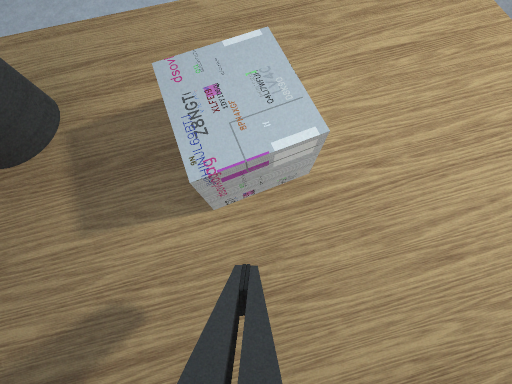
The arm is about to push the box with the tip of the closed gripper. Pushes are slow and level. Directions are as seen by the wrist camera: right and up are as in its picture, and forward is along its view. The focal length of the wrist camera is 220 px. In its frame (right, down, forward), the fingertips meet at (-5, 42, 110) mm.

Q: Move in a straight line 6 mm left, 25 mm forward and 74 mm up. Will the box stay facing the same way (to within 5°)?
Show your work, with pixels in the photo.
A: The push goes from (246, 276) to (239, 141).
In the photo, it goes mostly up.
The center of mass is at (239, 124). Projected to the push's height, it's at (235, 104).
The push's line passes through the center of mass.
Pushing up, through the center of mass, slides it with almost no turn.
Answer: Yes
